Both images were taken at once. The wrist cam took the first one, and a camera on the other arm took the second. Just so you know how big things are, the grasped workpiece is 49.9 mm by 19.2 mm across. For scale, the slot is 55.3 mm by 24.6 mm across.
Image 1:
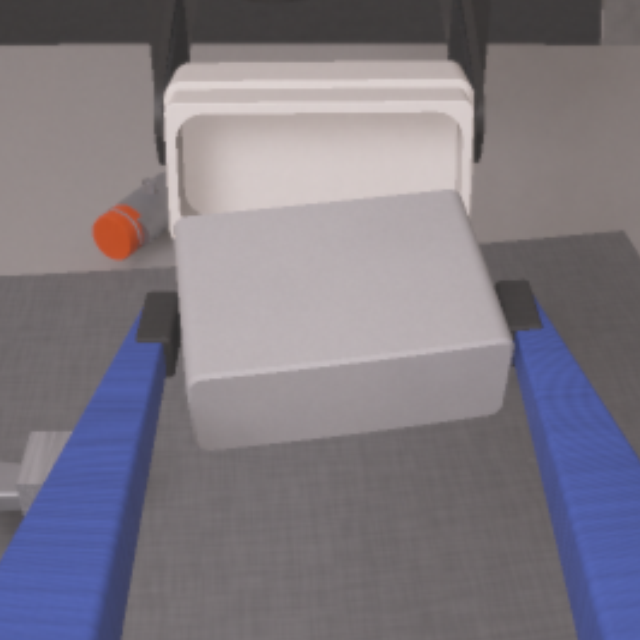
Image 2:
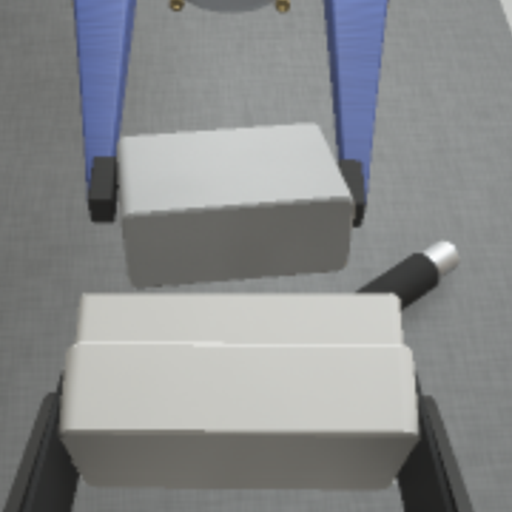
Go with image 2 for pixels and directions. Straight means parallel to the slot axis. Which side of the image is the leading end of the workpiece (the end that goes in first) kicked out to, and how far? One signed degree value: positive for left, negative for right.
-8°
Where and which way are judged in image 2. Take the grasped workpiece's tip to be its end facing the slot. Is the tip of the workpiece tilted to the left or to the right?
The tip is tilted to the right.
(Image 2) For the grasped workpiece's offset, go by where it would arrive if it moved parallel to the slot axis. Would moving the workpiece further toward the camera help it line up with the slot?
Yes
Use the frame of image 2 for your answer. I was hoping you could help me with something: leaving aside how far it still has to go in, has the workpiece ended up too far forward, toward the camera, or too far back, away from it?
back
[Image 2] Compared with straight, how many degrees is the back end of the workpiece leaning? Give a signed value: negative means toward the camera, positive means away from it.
+22°
